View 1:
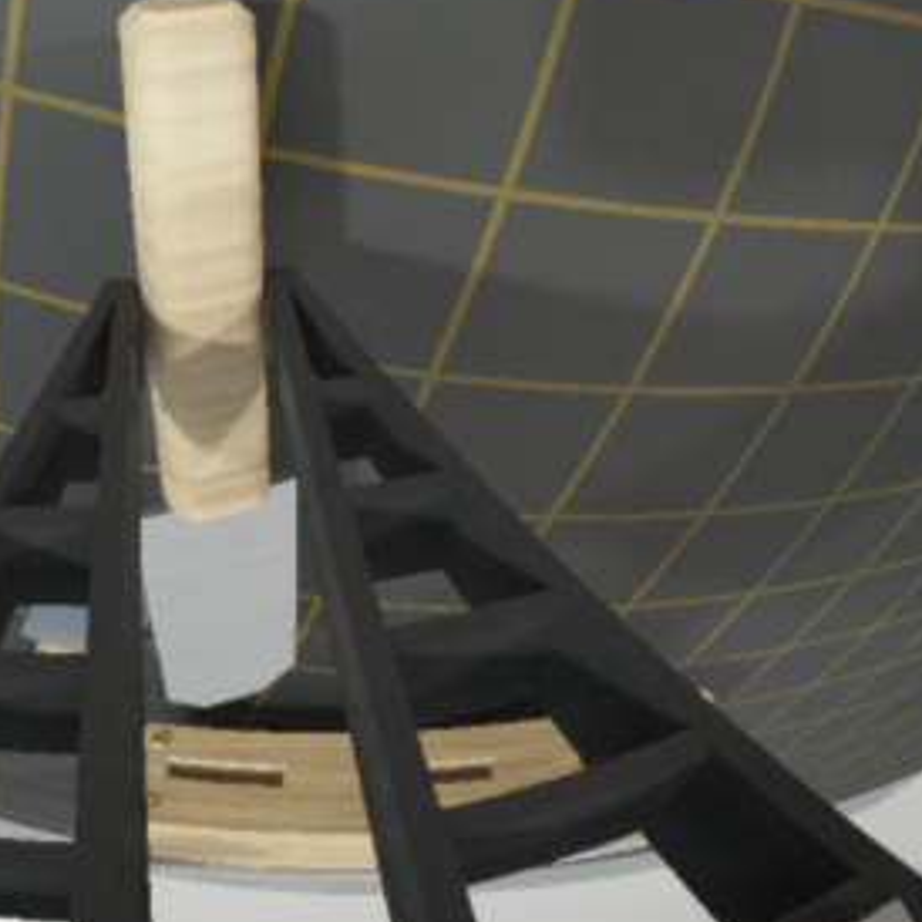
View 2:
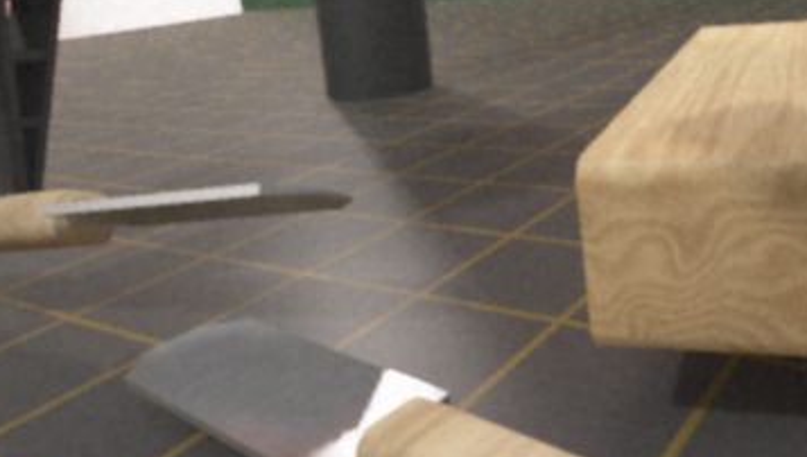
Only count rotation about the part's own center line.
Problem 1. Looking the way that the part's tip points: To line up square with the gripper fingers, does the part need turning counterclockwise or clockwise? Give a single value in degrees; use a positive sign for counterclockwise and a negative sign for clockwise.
-16
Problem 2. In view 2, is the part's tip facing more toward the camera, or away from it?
toward
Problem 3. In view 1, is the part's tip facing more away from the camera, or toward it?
away
